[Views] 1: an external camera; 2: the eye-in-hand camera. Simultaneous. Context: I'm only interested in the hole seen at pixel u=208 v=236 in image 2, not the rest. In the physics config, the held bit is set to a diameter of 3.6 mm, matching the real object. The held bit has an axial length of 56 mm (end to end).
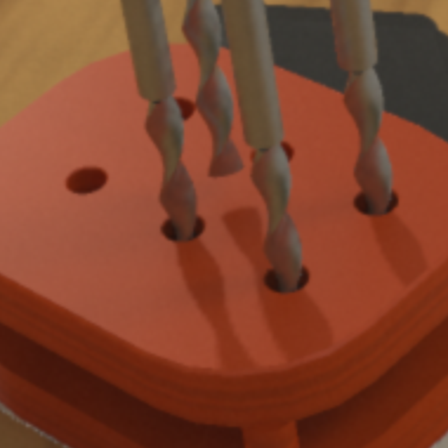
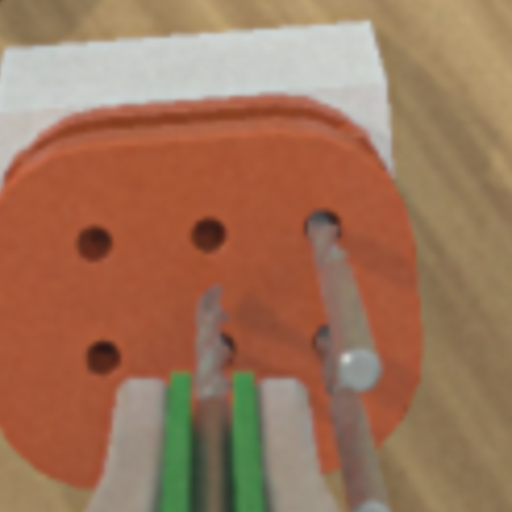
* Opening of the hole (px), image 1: (271, 154)
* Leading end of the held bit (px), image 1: (225, 170)
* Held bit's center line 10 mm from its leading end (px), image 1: (212, 91)
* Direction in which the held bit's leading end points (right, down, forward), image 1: [0.23, 0.77, 0.60]
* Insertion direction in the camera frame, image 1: [0.23, 0.77, 0.60]
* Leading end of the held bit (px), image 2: (212, 298)
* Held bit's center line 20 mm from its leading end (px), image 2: (212, 366)
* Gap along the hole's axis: 2.3 mm
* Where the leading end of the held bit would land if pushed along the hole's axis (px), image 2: (212, 291)
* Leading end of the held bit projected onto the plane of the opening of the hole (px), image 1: (228, 188)

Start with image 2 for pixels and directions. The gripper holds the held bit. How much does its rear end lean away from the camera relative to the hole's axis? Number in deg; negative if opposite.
0

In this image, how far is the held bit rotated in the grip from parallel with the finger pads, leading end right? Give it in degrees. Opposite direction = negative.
0

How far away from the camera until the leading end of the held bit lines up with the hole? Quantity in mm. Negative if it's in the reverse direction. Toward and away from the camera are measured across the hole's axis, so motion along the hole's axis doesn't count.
-6.4
